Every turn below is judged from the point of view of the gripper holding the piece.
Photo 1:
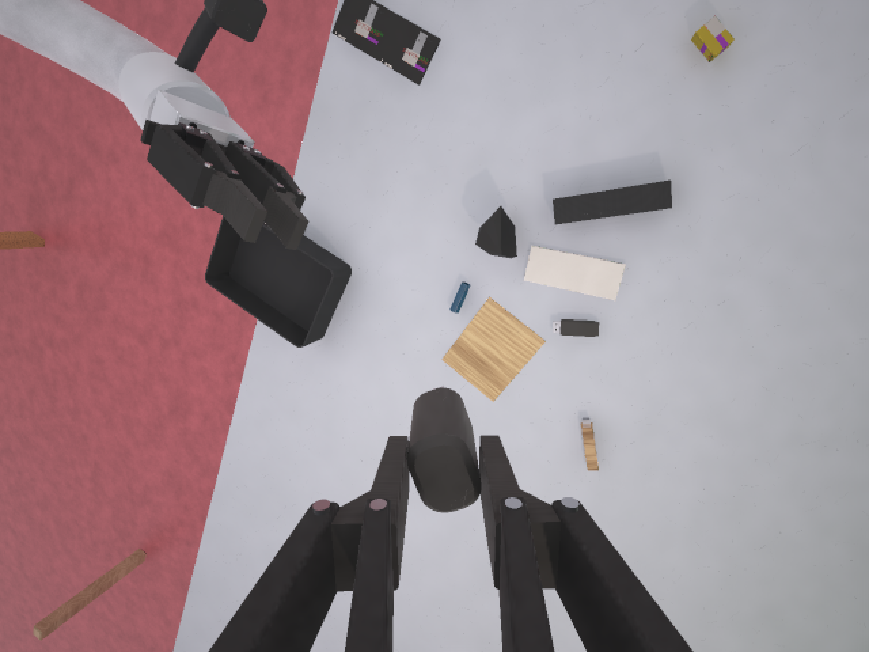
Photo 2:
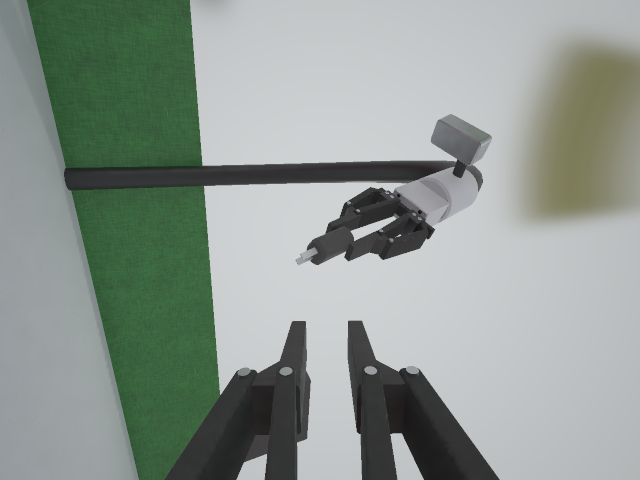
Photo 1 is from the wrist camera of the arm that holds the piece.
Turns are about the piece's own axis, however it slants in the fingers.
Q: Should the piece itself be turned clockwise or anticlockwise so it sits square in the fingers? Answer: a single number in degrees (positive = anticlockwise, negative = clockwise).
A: -19
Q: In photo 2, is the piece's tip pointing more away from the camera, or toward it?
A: toward
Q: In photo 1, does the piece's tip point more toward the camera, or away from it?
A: away
